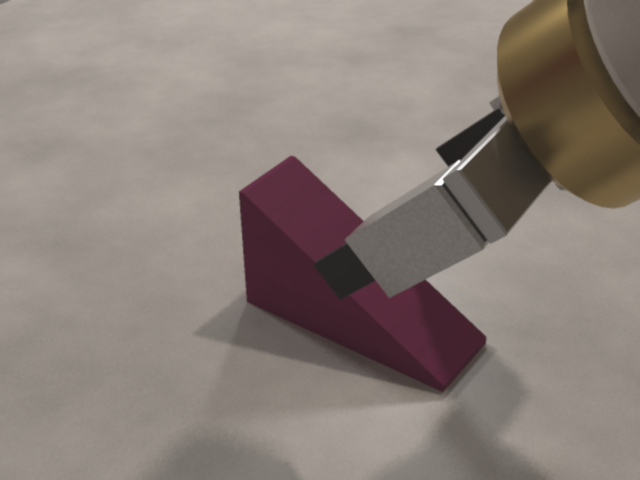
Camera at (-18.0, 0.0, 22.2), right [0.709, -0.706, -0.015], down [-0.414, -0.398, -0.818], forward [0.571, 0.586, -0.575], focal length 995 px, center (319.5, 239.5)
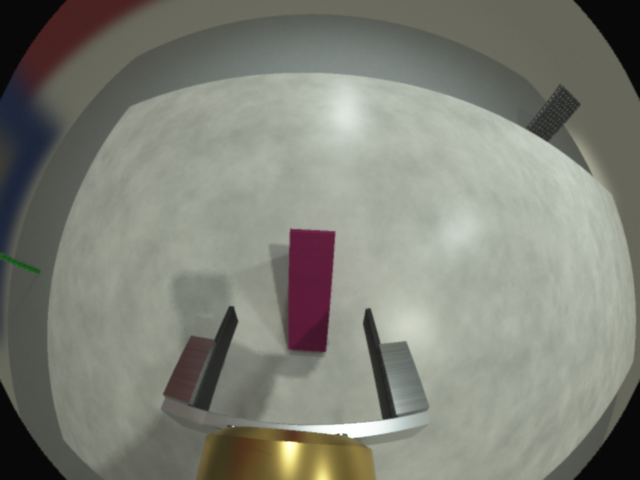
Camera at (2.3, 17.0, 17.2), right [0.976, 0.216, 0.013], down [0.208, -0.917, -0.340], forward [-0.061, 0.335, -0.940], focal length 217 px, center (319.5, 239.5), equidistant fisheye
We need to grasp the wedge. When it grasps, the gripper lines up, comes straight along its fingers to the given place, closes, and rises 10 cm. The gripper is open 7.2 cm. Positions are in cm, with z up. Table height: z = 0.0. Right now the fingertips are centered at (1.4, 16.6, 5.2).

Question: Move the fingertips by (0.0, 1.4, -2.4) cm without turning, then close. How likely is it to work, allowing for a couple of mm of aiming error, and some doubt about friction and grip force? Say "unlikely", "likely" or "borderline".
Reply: unlikely
